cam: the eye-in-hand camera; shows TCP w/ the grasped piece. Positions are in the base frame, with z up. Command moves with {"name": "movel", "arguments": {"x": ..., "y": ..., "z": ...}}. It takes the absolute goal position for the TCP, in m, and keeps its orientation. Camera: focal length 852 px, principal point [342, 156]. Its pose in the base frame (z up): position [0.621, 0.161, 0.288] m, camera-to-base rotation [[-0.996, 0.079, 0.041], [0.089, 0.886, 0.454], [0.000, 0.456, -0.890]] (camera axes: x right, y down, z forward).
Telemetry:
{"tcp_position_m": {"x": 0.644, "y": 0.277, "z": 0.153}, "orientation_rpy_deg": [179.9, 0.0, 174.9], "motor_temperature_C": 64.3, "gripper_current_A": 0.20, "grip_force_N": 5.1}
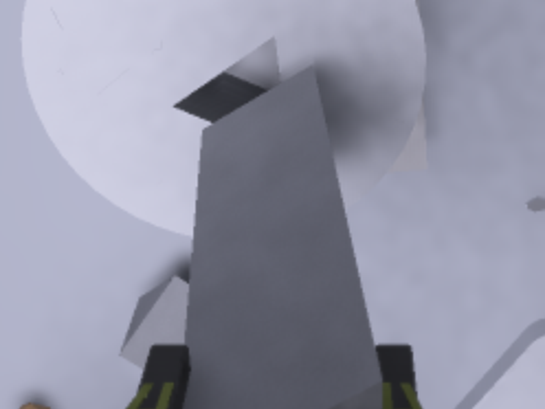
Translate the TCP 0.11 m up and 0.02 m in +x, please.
{"name": "movel", "arguments": {"x": 0.664, "y": 0.277, "z": 0.263}}

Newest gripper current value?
0.20 A
